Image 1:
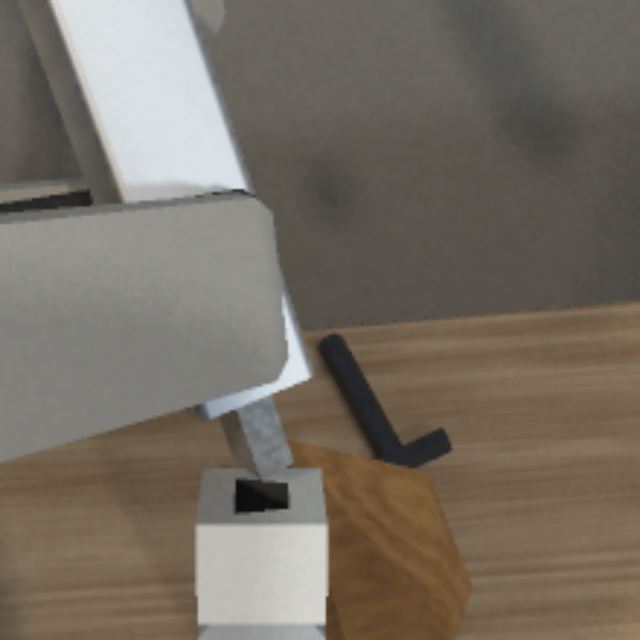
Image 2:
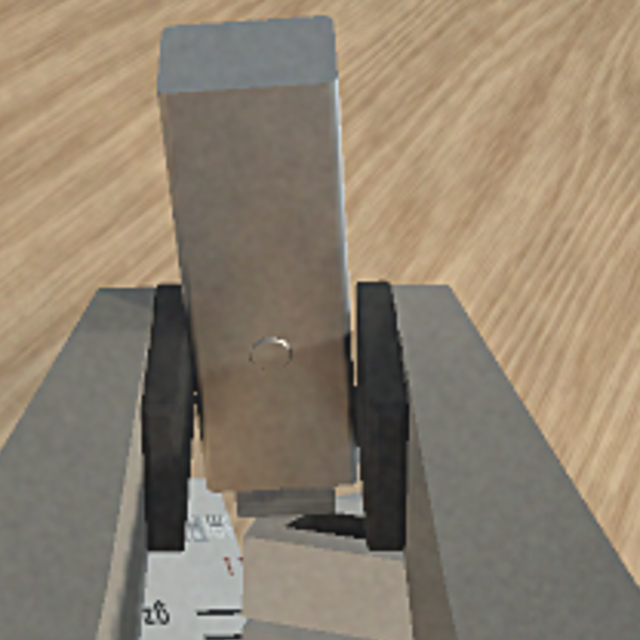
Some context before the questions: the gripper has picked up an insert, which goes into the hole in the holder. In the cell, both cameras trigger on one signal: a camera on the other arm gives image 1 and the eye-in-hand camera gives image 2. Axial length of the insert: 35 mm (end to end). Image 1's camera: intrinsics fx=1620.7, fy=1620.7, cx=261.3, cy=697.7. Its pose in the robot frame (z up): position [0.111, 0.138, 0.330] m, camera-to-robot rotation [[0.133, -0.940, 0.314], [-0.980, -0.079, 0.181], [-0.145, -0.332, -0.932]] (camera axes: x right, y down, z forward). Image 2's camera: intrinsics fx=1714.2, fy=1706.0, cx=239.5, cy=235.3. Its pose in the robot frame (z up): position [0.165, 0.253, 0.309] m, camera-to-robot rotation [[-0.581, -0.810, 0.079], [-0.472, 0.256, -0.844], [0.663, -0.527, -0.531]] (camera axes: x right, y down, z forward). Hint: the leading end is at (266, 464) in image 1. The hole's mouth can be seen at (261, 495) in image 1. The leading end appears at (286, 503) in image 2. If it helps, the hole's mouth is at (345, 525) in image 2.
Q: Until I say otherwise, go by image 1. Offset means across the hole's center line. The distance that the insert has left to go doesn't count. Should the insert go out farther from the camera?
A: No
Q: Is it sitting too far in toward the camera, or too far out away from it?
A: Too far out away from it
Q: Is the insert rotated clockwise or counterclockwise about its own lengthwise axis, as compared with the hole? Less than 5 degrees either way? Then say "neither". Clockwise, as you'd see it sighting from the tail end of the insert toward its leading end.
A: Counterclockwise
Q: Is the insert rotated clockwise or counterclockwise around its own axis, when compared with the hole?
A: Counterclockwise
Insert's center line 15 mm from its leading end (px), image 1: (183, 232)
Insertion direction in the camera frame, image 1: [0.00, 0.92, 0.40]
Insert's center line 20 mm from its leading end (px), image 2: (266, 271)
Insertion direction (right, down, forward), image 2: [-0.02, 0.95, 0.30]
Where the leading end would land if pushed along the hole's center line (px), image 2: (286, 514)
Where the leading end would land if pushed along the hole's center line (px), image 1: (266, 476)
